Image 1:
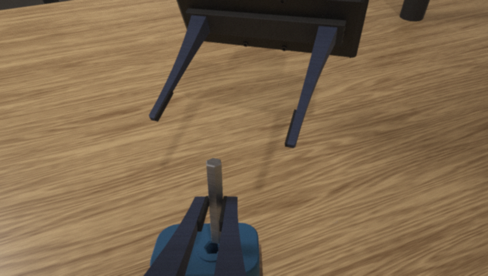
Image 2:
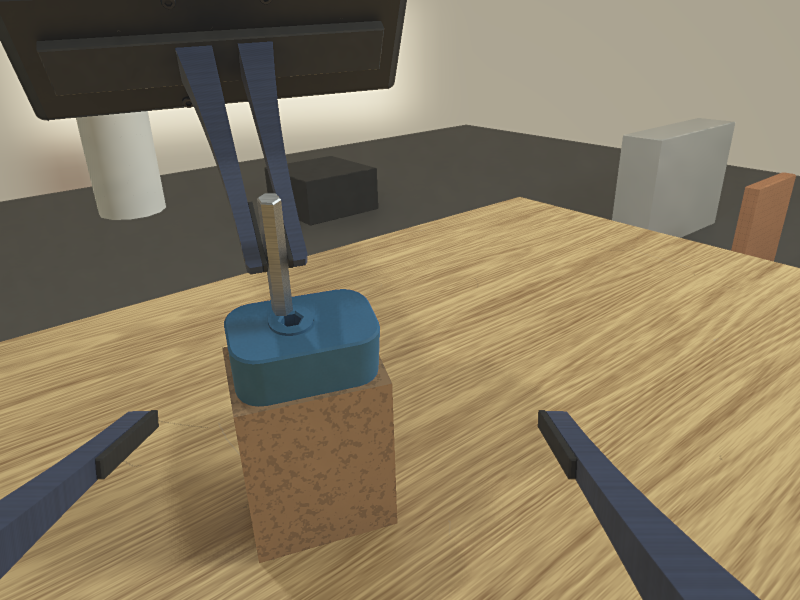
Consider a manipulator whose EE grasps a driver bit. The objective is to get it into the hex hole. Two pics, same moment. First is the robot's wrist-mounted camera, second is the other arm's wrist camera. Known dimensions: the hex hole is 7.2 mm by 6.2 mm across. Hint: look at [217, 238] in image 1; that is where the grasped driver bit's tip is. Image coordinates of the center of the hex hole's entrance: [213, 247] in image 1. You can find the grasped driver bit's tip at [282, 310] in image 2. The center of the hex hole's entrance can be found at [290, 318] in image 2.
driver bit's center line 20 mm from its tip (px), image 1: [216, 205]
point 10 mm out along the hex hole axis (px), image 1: [211, 232]
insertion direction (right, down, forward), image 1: [0.03, 0.86, 0.50]
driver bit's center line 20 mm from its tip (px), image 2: [276, 262]
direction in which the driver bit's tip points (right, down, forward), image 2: [-0.04, 0.77, 0.64]
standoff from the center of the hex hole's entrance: 4.6 mm
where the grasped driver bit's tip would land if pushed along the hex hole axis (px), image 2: [283, 321]
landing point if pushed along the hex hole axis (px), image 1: [218, 245]
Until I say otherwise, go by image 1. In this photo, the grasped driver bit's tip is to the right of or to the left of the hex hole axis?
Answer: right
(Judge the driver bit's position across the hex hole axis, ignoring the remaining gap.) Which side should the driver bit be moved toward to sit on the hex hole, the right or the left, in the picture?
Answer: left
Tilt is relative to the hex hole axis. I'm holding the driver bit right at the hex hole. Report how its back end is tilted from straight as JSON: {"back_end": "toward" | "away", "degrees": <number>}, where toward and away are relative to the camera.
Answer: {"back_end": "away", "degrees": 2}
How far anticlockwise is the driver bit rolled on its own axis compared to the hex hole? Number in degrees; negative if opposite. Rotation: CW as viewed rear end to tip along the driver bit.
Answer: -20
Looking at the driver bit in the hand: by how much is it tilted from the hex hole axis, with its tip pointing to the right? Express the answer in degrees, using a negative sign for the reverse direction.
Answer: -2
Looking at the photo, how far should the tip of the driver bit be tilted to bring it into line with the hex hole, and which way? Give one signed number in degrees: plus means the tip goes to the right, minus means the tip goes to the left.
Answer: 2°
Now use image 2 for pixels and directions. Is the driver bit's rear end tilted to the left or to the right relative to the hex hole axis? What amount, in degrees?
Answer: 1 degree left
